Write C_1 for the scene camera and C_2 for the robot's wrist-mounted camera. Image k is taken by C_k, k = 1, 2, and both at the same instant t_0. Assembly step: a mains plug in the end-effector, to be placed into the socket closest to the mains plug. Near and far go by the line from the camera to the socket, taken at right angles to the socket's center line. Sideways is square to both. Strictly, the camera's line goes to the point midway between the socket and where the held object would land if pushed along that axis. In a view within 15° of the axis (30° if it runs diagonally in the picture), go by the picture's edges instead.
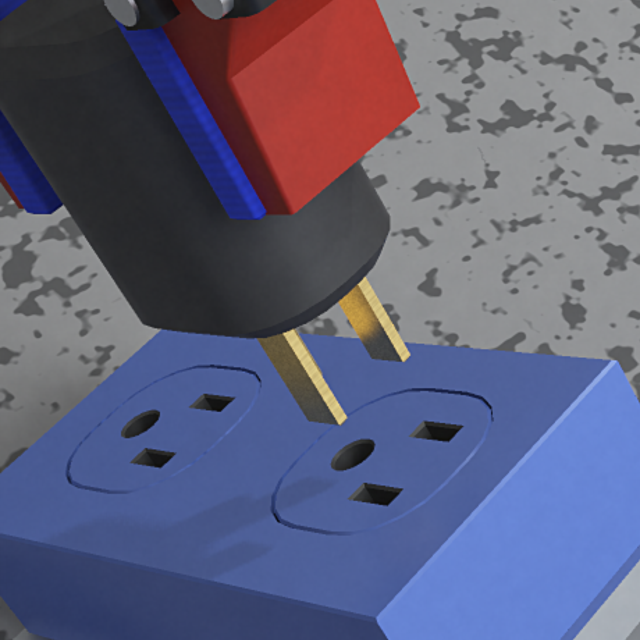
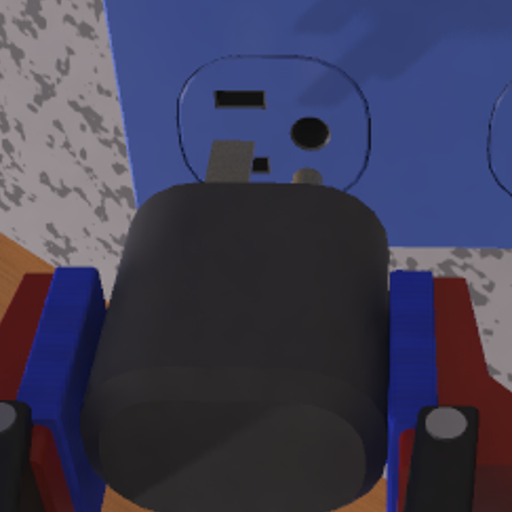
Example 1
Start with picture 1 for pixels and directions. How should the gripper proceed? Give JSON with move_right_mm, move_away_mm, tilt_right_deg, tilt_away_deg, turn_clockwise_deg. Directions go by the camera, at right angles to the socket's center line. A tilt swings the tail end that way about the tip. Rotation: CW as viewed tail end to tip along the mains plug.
{"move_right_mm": 0.1, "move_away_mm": -0.2, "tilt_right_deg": 0, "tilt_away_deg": 0, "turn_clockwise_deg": 0}
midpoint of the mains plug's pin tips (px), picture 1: (335, 387)
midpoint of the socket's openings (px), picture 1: (380, 458)
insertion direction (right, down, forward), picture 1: [0.38, 0.76, 0.53]
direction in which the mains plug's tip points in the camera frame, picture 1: [0.37, 0.76, 0.54]
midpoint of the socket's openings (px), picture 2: (274, 133)
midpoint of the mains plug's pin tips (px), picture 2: (270, 178)
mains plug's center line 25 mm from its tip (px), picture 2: (256, 283)
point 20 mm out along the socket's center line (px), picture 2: (264, 208)
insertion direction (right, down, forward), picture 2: [0.01, -0.68, 0.73]
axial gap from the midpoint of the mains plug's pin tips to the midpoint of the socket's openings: 12.3 mm
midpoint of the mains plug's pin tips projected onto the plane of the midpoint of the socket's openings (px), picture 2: (275, 133)
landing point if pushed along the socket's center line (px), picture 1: (379, 458)

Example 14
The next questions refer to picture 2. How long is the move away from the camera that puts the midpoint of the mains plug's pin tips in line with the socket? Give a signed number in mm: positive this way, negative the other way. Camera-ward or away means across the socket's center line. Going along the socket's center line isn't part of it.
0.0
